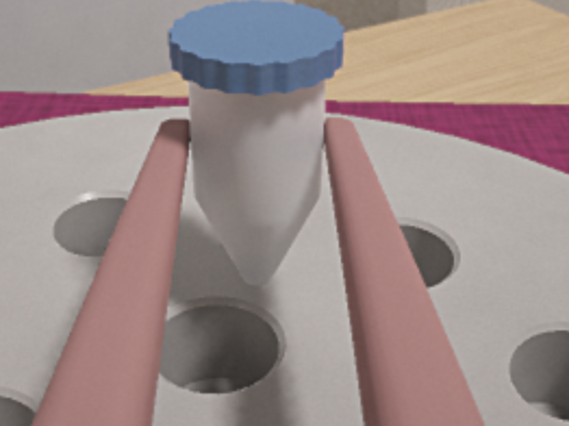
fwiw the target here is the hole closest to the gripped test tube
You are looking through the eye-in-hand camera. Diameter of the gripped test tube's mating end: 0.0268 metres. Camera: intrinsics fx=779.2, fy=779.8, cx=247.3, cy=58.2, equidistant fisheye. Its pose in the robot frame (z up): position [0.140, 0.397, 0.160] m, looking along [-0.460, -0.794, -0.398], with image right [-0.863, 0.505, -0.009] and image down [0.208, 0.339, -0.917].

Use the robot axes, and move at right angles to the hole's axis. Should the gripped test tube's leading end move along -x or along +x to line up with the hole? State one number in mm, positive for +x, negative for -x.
16
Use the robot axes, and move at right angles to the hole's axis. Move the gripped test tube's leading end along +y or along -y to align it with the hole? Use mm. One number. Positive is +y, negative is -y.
8
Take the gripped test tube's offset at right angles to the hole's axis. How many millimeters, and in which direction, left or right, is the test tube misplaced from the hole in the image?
10 mm, right
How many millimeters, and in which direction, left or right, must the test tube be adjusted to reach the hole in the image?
10 mm, left
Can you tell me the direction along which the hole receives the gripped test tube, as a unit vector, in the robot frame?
[0.00, 0.00, -1.00]
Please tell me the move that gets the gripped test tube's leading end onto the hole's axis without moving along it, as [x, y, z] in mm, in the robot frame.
[15.6, 8.1, 0.0]
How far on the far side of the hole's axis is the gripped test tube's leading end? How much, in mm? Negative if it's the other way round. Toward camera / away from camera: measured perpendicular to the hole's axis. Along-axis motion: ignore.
15
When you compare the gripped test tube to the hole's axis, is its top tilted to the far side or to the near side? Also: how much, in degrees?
0°
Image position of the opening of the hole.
(214, 342)
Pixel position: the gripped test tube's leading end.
(257, 276)
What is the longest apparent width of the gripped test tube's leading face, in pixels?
30 px
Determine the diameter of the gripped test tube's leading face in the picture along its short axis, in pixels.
18 px
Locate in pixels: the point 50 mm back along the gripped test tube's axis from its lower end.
(256, 74)
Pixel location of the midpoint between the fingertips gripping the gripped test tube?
(257, 127)
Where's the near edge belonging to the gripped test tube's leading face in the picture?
(258, 285)
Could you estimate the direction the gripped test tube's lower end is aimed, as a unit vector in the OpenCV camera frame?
[0.01, 0.92, 0.40]
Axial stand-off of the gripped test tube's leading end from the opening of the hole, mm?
6 mm
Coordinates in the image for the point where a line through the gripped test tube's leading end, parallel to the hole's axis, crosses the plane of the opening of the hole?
(257, 297)
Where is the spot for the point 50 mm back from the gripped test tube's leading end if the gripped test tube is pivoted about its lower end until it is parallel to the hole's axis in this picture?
(256, 74)
